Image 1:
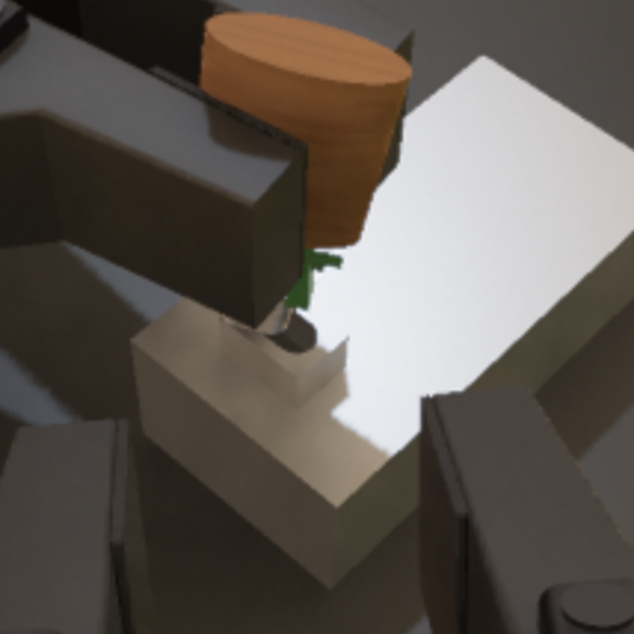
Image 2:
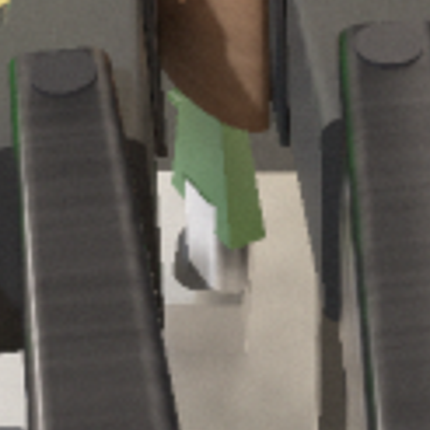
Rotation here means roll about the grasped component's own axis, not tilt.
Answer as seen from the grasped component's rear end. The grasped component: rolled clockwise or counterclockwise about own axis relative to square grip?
counterclockwise
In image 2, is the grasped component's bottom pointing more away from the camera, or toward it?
away
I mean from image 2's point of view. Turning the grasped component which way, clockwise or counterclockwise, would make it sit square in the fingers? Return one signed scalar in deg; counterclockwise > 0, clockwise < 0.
-24
